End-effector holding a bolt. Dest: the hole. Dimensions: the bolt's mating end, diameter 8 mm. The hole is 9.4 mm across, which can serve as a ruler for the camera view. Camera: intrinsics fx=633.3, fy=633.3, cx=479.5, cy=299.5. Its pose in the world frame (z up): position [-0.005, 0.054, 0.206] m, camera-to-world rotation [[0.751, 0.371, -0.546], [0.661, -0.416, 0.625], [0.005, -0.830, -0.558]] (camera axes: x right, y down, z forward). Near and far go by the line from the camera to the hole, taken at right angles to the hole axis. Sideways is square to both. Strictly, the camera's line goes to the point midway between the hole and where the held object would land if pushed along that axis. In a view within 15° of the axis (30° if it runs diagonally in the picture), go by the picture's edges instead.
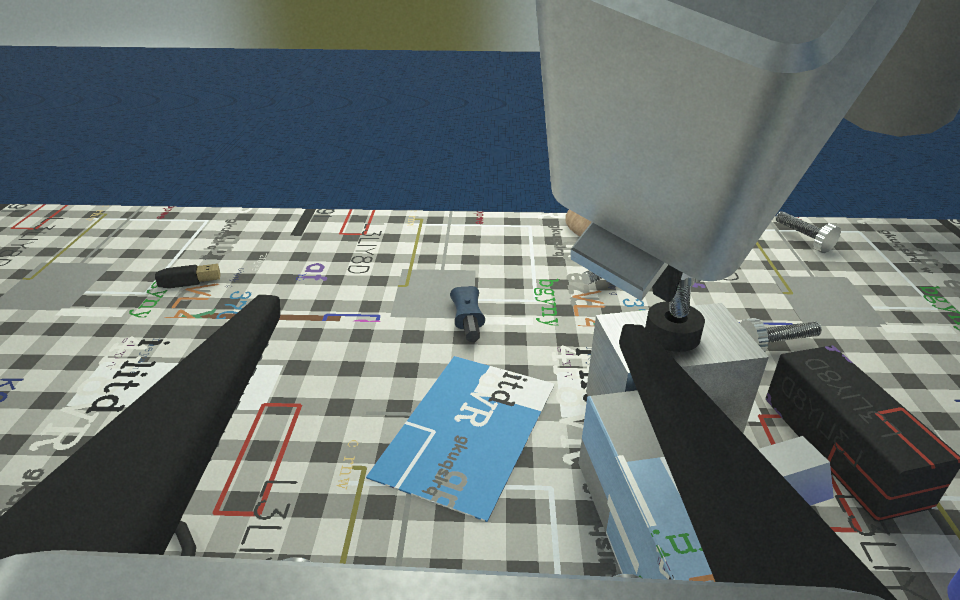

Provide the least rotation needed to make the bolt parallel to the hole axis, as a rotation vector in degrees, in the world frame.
[-29, -6, 0]
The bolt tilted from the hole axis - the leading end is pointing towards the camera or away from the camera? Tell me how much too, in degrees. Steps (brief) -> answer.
If it were straight, the bolt would be seen about 57° from end-on
It's seen about 28° from end-on
Its tail end leans 57 - 28 = 29° towards the camera, so its leading end points away from the camera
Answer: Away, 29°
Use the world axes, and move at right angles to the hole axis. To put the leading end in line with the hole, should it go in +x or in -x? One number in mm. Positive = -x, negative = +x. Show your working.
Move right ≈ -0.6 mm, along [0.94, 0.35, 0.00]
Move away from the camera ≈ 4.0 mm, along [-0.35, 0.94, 0.00]
x: -0.6 × 0.94 + 4.0 × -0.35 = -2.0 mm
Answer: 2.0
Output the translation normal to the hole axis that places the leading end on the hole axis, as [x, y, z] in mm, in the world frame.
[-2.0, 3.5, 0.0]
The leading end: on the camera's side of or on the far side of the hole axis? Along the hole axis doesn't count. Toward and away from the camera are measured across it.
Camera's side
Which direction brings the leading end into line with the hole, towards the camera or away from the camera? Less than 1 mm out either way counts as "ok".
Away
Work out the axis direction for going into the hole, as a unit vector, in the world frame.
[0.00, 0.00, -1.00]
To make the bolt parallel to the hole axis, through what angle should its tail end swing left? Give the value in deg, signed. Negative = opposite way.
-5
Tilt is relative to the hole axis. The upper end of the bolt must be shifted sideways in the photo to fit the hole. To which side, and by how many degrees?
Right, 5°
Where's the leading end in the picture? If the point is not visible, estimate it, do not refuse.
[679, 309]
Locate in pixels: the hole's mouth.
[676, 316]
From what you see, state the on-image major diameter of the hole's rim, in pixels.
23 px
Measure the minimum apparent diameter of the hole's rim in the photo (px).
12 px
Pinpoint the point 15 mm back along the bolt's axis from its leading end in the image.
[680, 291]
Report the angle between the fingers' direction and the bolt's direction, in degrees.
8°
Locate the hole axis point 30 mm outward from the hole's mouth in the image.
[689, 253]
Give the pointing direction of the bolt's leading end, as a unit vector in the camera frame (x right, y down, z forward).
[0.25, 0.48, 0.84]
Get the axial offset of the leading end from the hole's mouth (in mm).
6.4 mm
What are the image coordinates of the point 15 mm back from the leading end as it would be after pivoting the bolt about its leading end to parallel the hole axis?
[686, 278]
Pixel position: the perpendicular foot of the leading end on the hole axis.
[678, 304]
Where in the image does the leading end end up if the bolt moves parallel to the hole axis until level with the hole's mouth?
[676, 322]
